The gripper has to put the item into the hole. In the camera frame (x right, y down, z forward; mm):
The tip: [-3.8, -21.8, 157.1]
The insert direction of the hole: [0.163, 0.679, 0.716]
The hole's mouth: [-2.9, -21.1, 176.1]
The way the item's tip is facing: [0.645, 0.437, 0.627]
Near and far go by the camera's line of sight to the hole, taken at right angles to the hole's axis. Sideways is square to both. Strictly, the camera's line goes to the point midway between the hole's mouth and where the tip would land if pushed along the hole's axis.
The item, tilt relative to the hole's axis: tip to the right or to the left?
right

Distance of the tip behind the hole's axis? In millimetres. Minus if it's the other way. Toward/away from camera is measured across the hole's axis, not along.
-12.7

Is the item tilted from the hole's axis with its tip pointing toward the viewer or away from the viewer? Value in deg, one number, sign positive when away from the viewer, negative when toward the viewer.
2
